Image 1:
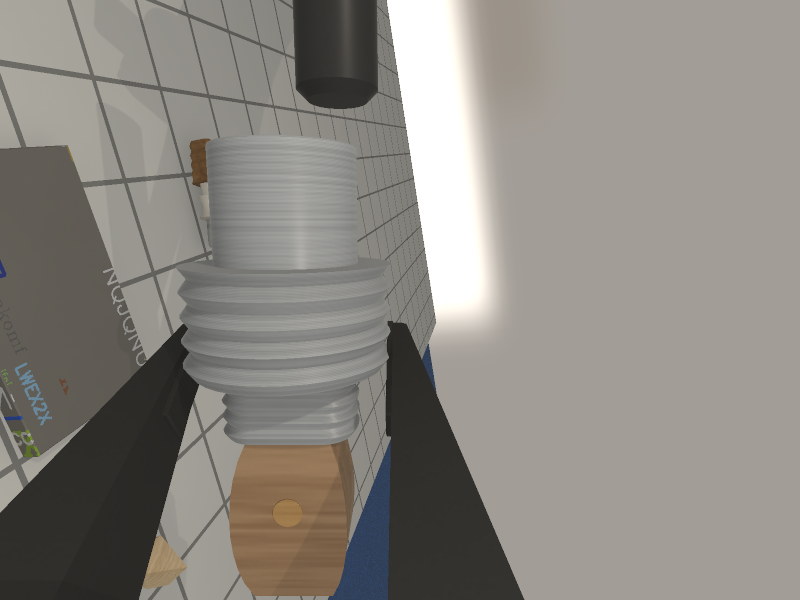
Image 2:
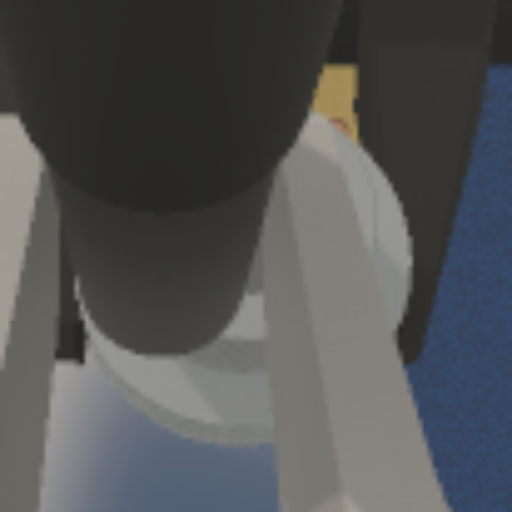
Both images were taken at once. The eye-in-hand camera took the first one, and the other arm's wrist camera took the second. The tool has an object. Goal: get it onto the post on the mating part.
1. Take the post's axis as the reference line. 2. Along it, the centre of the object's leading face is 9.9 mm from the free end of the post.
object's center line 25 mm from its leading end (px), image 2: [241, 269]
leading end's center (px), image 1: [283, 147]
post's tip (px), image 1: [337, 101]
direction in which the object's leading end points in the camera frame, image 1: [0.00, -0.99, -0.16]
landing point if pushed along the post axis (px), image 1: [281, 88]
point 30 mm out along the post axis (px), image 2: [161, 328]
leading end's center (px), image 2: [250, 213]
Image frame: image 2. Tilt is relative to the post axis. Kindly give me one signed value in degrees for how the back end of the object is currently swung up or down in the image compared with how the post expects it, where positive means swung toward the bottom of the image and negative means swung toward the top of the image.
+2°
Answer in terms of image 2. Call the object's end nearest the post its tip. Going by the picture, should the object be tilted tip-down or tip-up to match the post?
tip-down
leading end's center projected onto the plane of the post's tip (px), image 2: [255, 191]
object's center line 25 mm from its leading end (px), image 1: [288, 288]
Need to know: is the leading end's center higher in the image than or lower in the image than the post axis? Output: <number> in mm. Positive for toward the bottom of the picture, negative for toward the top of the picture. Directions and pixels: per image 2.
-8.4
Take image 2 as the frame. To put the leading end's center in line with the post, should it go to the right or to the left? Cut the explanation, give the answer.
left
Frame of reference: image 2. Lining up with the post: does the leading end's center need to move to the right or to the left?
left
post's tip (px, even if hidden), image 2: [161, 278]
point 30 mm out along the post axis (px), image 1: [341, 259]
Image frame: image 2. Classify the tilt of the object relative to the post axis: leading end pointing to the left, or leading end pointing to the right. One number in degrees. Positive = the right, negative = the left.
-1
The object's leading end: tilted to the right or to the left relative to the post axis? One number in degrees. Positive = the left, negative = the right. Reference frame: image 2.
1
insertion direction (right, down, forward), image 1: [-0.01, -0.99, -0.13]
